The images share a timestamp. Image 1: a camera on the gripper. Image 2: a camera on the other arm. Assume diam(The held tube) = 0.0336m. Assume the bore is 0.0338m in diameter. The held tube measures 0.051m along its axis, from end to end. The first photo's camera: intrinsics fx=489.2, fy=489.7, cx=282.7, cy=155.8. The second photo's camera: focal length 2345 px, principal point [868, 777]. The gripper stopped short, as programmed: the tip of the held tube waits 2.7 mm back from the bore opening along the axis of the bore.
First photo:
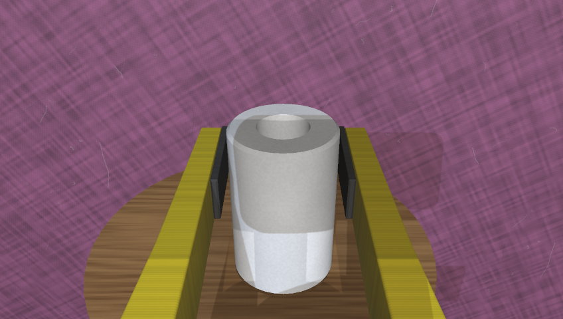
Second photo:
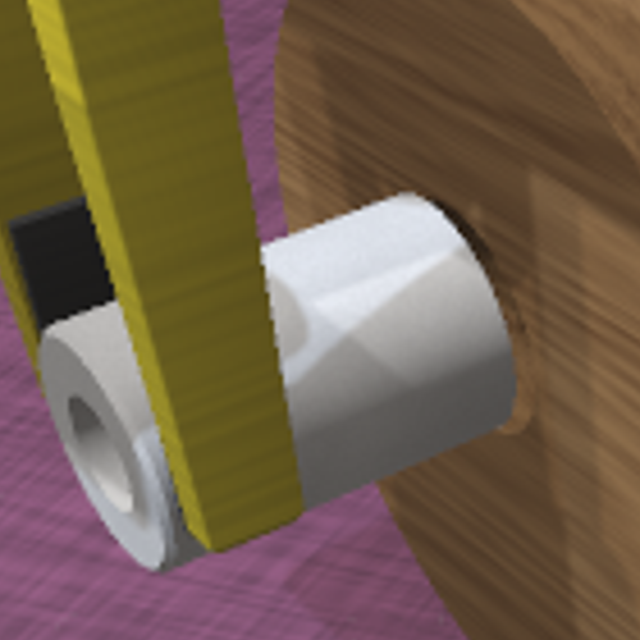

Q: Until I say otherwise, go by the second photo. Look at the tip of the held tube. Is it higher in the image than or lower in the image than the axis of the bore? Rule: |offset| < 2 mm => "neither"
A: neither
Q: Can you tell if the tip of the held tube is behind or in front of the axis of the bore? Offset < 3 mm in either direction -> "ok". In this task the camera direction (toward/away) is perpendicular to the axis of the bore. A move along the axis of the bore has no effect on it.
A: ok
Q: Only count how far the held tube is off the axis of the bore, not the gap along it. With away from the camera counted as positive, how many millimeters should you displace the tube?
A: 0.8 mm
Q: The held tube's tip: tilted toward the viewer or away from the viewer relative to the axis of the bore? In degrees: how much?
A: Toward, 0.4°
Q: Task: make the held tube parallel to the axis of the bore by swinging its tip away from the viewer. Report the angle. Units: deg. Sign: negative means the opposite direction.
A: +0.4
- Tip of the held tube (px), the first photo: [283, 257]
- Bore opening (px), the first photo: [283, 260]
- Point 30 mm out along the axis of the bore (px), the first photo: [283, 191]
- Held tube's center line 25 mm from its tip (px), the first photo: [283, 199]
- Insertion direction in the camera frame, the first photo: [0.00, 0.85, 0.52]
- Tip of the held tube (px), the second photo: [447, 313]
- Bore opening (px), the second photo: [467, 318]
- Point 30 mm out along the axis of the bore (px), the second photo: [272, 394]
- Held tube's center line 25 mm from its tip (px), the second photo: [285, 379]
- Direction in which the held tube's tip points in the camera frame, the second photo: [0.78, -0.44, 0.46]
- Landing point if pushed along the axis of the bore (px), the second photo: [464, 307]
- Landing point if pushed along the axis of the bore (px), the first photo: [283, 263]
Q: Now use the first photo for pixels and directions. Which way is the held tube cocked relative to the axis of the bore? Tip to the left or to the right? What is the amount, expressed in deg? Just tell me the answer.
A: Right, 0.1°
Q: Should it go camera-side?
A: No.
